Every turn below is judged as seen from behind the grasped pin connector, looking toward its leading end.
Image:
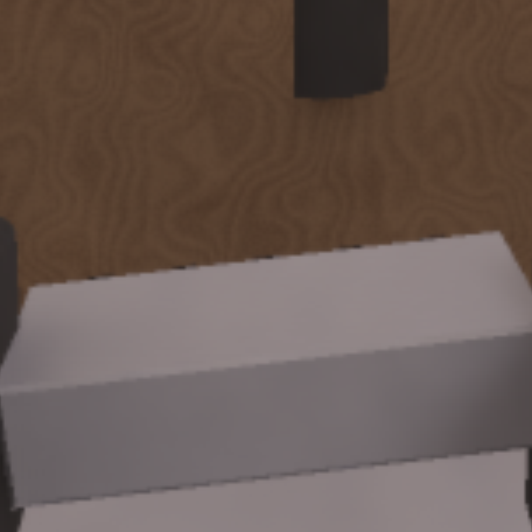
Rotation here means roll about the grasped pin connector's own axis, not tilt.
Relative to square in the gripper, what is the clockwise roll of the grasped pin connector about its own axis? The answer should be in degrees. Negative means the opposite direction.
-7
